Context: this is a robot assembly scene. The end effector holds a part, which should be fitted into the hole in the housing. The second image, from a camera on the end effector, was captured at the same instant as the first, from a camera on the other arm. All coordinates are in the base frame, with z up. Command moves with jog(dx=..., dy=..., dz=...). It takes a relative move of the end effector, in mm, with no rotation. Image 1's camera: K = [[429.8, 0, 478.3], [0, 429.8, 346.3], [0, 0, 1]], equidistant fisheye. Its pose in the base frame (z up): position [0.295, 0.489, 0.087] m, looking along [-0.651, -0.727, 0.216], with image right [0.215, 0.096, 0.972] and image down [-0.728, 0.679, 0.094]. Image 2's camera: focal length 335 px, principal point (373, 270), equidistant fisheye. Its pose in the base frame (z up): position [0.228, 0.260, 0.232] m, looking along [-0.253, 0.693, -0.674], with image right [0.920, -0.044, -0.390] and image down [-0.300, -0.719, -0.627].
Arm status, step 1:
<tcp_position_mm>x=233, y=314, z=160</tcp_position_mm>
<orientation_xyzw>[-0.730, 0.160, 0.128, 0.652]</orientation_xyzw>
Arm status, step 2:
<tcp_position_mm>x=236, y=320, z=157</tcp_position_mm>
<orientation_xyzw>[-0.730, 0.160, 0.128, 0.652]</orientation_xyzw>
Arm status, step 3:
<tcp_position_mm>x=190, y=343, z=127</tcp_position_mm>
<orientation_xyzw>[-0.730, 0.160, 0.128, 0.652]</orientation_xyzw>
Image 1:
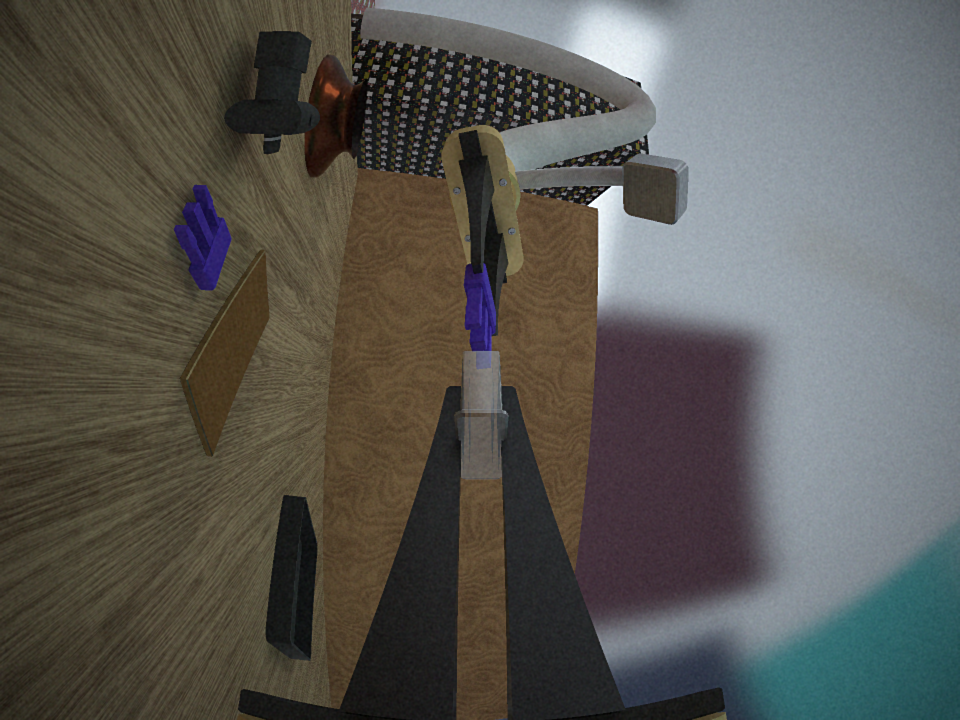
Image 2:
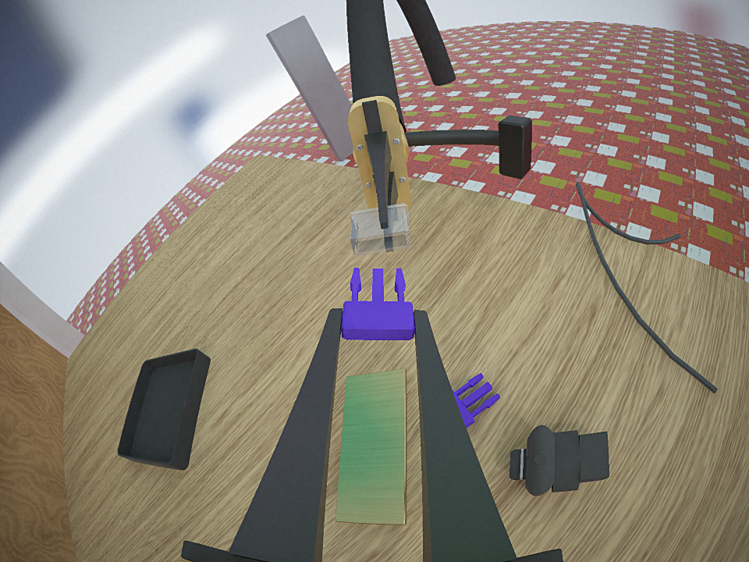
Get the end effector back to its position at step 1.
jog(dx=43, dy=-29, dz=33)
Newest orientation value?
[-0.730, 0.160, 0.128, 0.652]
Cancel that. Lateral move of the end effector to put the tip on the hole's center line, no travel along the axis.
jog(dx=2, dy=0, dz=0)
